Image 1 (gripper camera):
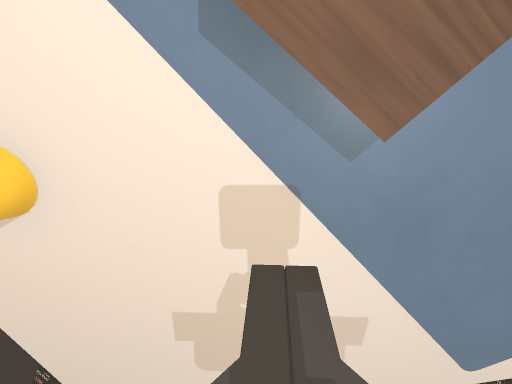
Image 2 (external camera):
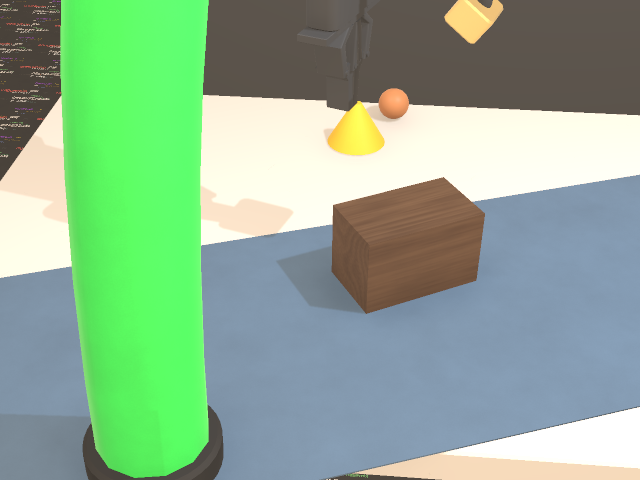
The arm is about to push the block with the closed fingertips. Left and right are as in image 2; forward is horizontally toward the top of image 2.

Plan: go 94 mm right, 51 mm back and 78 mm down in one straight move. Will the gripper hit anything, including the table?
Yes
